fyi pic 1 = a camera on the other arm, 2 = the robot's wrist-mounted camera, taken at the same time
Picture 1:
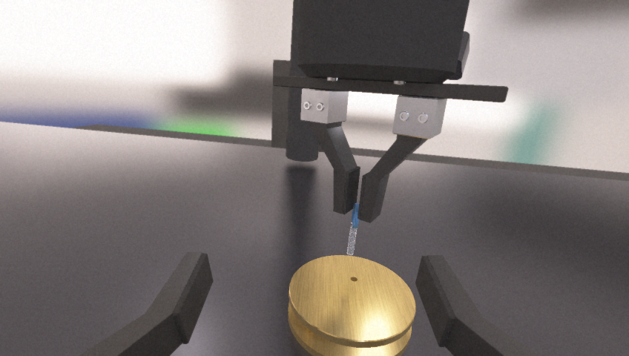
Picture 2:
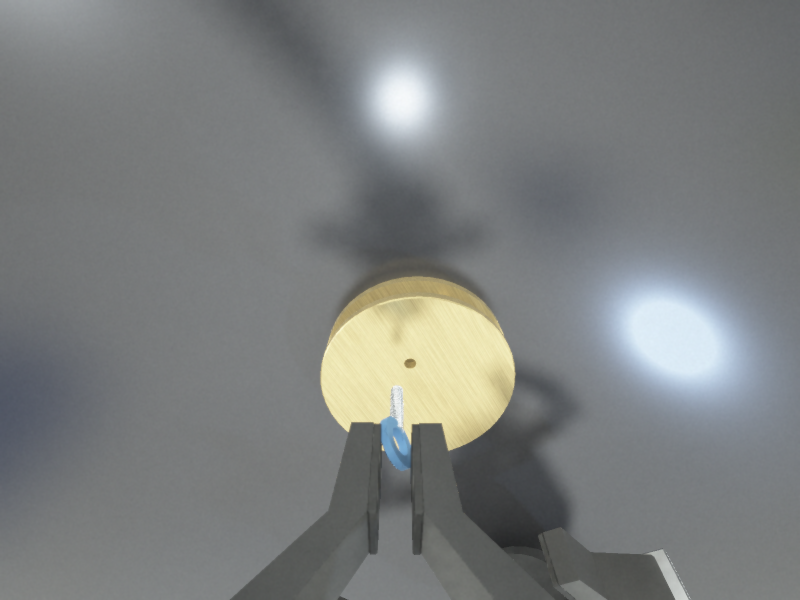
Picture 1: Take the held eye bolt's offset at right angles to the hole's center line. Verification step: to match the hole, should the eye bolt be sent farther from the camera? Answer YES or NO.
NO
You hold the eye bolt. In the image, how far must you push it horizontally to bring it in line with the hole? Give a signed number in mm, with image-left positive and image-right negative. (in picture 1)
-4.1 mm
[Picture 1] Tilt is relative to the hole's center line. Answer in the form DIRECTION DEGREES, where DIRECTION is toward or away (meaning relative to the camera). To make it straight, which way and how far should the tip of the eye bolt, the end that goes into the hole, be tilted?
away 2.8
